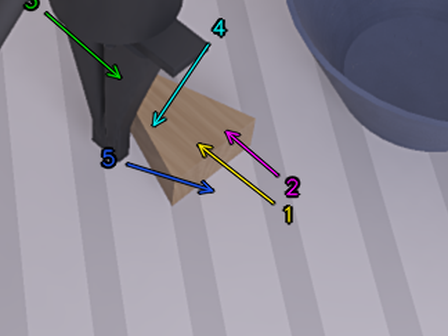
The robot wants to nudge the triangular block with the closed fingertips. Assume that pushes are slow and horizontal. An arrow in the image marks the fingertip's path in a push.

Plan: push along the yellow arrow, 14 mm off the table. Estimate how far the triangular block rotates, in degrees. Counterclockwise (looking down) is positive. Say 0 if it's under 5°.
0
